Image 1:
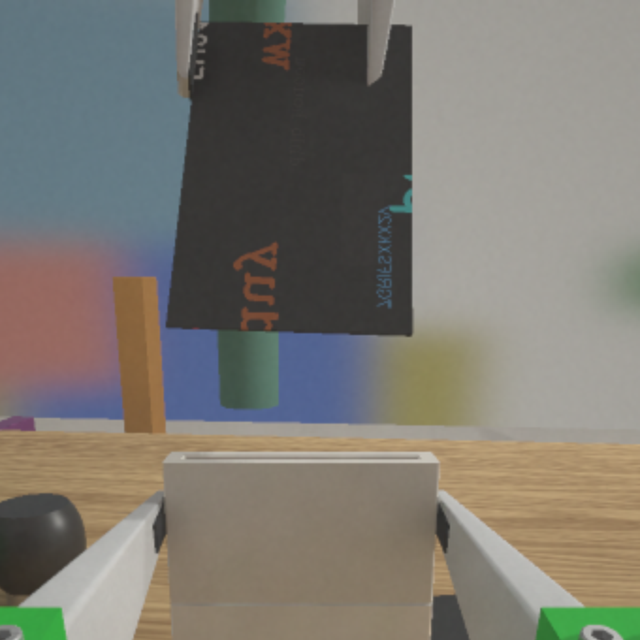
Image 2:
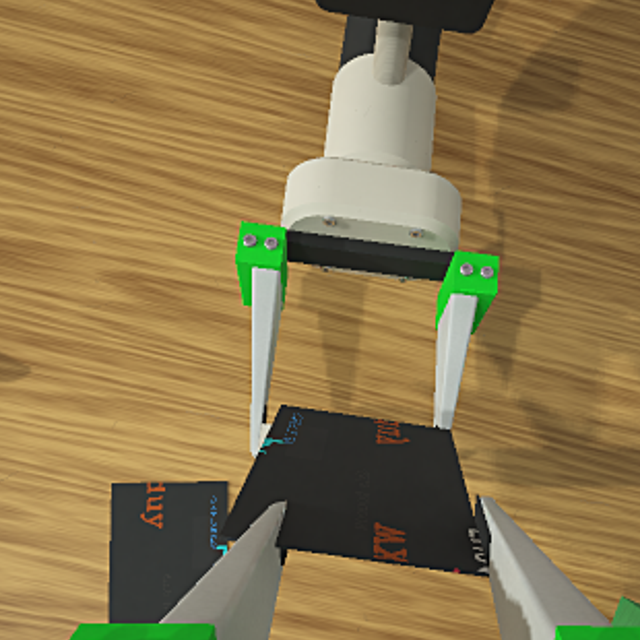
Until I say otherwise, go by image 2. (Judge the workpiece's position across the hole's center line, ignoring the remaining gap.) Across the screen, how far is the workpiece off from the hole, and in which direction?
3 mm to the right

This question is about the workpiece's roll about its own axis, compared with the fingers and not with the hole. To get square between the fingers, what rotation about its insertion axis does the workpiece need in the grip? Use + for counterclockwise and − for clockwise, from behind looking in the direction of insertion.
9°

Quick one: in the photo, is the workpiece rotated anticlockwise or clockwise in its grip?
It's rotated clockwise in its grip.

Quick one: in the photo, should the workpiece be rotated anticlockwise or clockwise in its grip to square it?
It should be rotated anticlockwise in its grip.

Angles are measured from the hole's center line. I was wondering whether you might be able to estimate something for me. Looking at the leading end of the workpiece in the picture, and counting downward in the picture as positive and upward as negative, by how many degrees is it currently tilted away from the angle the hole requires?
-28°

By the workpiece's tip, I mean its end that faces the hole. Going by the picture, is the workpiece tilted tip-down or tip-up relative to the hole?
tip-up

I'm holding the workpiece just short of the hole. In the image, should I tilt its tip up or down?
Down

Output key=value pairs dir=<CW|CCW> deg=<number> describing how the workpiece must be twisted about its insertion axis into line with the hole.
dir=CCW deg=2

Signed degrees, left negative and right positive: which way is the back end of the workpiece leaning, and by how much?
-5°

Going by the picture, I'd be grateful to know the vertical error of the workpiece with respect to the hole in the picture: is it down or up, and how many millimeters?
Up, 6 mm

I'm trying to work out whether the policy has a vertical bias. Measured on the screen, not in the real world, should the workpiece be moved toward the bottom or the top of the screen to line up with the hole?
Bottom
